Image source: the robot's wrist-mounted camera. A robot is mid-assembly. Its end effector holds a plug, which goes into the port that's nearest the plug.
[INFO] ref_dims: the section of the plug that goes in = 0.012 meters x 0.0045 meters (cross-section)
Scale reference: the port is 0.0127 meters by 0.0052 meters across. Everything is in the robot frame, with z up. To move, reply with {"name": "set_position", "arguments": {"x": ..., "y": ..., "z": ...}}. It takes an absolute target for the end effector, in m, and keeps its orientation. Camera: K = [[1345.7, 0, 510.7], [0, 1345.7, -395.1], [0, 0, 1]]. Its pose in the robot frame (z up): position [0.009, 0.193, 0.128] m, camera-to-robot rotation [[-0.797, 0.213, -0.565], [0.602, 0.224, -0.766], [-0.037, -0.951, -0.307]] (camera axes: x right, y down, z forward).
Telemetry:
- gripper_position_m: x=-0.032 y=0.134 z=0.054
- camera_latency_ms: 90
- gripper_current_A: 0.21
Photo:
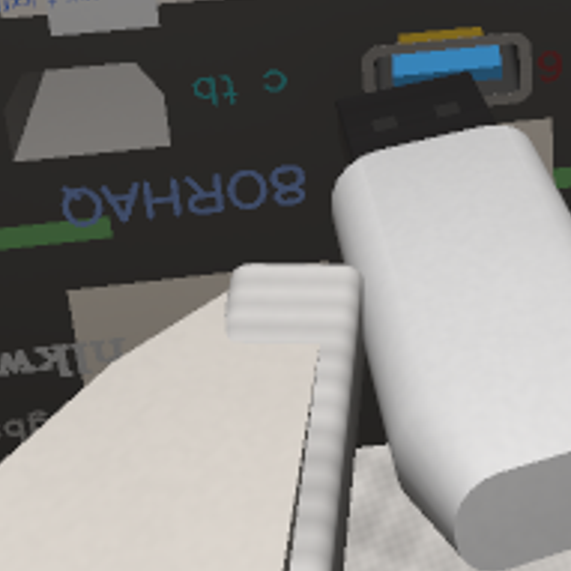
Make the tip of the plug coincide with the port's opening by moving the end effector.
{"name": "set_position", "arguments": {"x": -0.036, "y": 0.135, "z": 0.056}}
